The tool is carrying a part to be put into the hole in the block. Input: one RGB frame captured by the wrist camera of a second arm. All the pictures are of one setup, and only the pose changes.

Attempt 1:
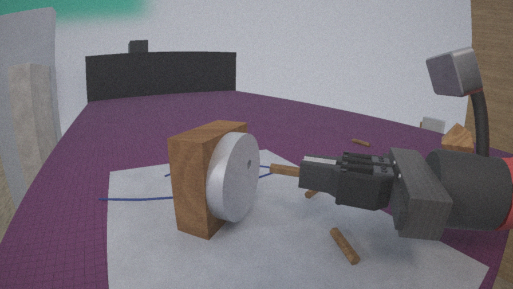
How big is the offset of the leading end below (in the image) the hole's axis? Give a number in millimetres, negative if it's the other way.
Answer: 0.0
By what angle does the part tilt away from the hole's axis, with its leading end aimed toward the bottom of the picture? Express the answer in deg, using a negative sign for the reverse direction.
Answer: 0
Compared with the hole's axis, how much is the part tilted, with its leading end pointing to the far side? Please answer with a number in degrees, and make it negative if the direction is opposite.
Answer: 0
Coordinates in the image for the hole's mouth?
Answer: x=249, y=164

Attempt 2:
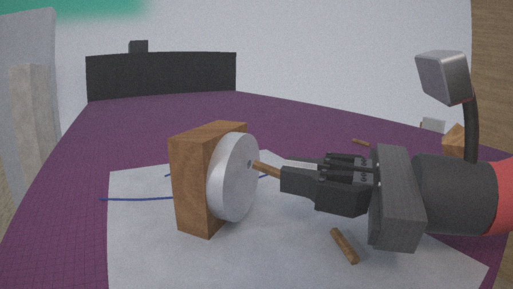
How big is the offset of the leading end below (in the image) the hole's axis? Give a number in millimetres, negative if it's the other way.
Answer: -1.3
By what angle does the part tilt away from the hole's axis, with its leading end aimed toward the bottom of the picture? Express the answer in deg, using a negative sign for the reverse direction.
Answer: -12
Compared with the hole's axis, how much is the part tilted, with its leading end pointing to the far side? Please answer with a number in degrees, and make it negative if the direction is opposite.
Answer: -8
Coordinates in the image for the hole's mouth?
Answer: x=249, y=164

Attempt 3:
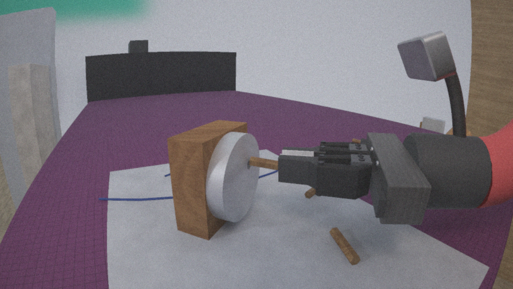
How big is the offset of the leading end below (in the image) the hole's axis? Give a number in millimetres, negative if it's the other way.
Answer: -3.8
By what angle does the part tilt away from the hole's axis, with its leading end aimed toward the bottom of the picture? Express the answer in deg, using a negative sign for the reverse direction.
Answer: -1
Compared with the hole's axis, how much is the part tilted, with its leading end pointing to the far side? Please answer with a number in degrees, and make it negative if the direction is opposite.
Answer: -1
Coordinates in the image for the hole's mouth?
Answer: x=249, y=164

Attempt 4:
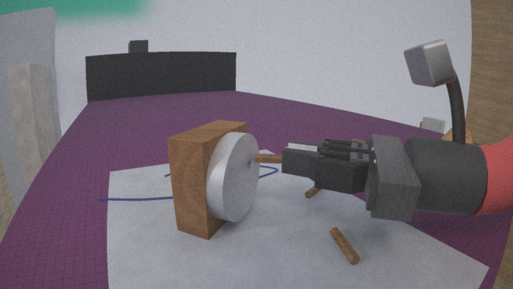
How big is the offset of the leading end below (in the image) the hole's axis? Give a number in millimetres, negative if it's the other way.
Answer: -7.4
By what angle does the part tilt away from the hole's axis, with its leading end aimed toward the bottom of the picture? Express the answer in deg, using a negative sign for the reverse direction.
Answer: 6
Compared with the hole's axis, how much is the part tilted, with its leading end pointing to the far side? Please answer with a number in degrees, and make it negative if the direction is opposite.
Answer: -16
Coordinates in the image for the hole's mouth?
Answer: x=249, y=164

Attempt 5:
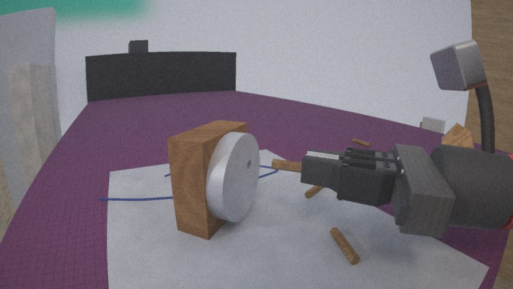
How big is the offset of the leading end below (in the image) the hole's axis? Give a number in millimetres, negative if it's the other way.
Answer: -4.3
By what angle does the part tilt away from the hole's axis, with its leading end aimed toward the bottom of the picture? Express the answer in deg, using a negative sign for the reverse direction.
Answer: 1
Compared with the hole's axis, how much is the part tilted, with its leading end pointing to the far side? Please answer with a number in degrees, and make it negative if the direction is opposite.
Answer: -3
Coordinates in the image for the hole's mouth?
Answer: x=249, y=164

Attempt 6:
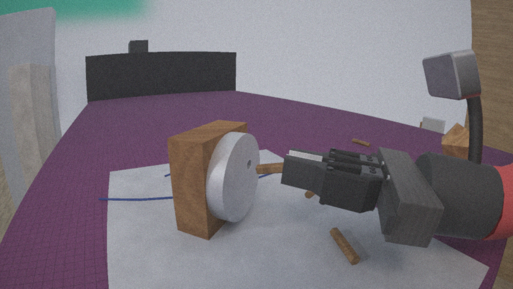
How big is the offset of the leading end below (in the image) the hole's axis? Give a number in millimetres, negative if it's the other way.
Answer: 3.2
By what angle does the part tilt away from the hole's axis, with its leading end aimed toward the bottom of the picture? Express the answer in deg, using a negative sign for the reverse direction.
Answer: 11
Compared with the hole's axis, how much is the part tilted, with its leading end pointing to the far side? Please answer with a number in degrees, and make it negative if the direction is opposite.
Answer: 15
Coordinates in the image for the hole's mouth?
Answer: x=249, y=164

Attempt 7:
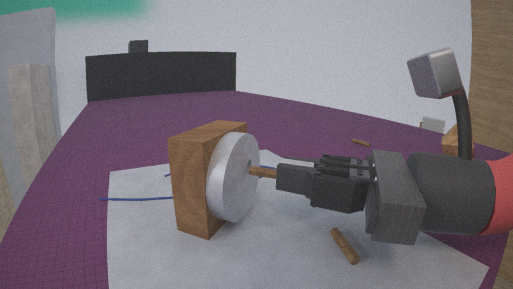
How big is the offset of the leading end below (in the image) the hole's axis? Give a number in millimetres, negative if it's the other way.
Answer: 5.2
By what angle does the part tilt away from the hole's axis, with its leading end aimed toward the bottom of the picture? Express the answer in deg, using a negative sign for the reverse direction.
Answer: 1
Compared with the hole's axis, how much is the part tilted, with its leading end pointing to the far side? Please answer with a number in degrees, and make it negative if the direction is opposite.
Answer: 1
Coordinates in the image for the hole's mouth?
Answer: x=249, y=164

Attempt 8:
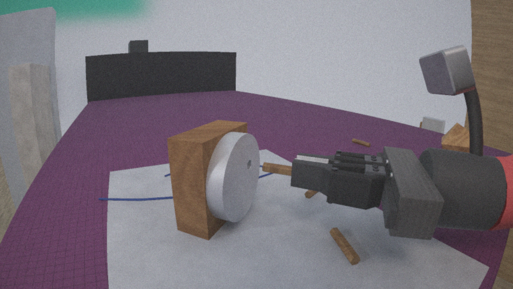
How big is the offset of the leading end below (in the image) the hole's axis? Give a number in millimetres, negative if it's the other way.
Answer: 0.0
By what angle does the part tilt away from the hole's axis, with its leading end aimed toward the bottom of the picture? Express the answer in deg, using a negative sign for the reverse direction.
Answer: 0
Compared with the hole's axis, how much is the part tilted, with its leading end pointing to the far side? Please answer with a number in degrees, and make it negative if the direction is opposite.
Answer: 0
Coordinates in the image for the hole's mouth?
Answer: x=249, y=164
